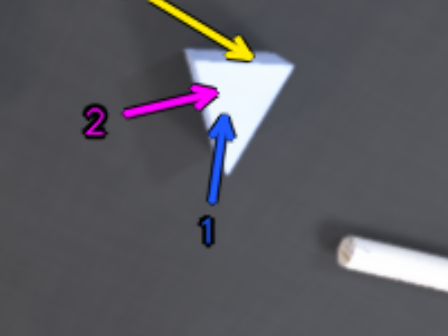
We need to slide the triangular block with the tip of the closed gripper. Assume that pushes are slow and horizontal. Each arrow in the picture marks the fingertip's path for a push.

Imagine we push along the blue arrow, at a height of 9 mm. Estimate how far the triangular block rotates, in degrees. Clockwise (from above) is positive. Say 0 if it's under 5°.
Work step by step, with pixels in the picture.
The push goes from (212, 200) to (224, 118).
In the picture, it goes mostly up.
The center of mass is at (230, 94).
The push's line passes through the center of mass.
Pushing up, through the center of mass, slides it with almost no turn.
Answer: 0
